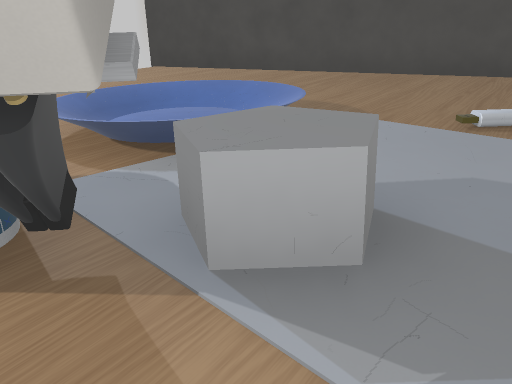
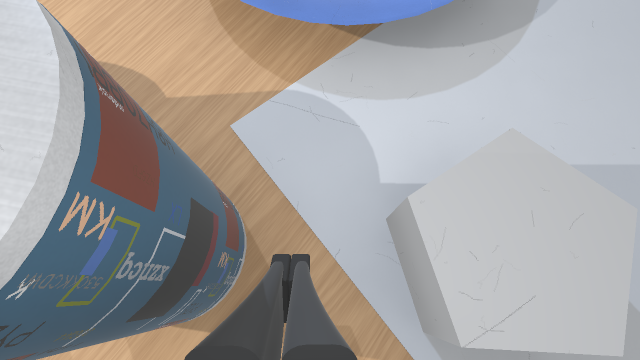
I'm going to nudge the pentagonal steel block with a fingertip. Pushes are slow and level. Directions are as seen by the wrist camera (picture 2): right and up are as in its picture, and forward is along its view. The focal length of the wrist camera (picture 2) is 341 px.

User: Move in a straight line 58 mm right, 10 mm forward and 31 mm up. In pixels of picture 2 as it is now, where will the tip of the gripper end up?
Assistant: [424, 197]

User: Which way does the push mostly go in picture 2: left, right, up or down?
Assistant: right

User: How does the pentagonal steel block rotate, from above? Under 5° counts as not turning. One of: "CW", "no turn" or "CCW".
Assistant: CW
